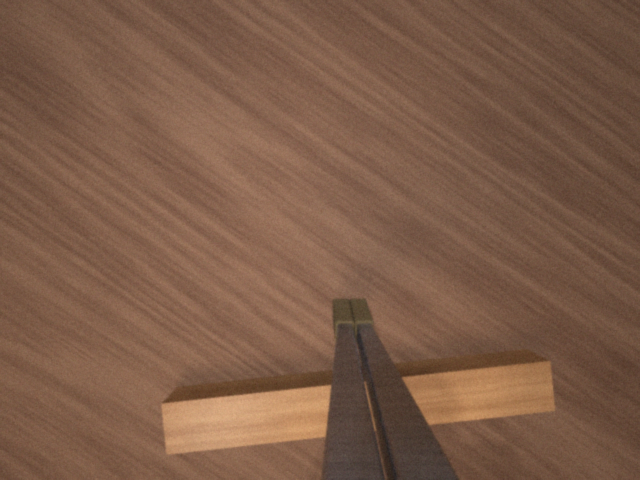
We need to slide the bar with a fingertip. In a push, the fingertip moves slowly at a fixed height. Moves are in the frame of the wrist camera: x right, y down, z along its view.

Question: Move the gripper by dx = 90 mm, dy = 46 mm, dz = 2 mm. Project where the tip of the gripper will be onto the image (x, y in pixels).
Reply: [508, 389]

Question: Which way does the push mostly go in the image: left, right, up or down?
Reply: right

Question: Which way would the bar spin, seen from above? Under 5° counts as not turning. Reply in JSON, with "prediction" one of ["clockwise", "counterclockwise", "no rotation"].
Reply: {"prediction": "clockwise"}
